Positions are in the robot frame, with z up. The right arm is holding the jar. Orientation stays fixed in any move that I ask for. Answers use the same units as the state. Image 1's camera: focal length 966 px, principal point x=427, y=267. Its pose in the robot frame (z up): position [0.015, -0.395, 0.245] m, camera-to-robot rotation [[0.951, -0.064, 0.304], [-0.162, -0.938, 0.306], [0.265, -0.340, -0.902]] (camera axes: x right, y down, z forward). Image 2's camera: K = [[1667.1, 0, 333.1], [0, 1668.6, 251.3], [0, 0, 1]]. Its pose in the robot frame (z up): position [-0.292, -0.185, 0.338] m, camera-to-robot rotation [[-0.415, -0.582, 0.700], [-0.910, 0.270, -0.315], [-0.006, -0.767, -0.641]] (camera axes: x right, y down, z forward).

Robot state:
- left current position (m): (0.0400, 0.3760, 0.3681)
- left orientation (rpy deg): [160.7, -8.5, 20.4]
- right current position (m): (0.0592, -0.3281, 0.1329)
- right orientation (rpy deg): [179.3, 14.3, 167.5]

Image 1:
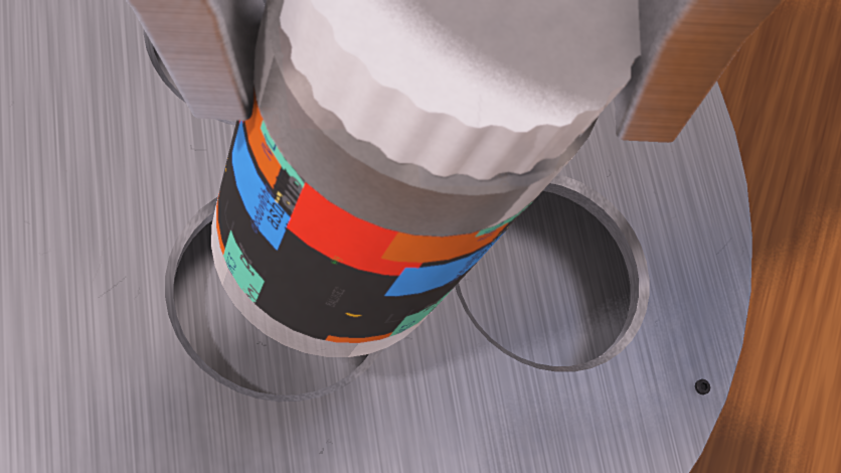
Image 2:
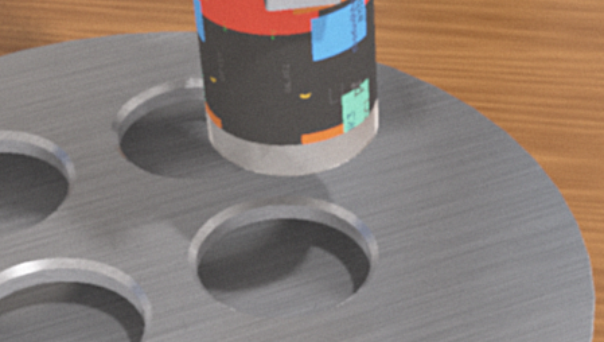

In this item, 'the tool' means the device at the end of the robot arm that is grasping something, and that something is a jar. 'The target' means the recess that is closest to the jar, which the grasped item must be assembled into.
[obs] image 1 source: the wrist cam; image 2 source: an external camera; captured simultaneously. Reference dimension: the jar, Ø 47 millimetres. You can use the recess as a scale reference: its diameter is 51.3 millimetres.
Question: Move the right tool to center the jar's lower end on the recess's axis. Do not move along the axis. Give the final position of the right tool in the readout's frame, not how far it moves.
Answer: (0.0561, -0.3226, 0.1329)
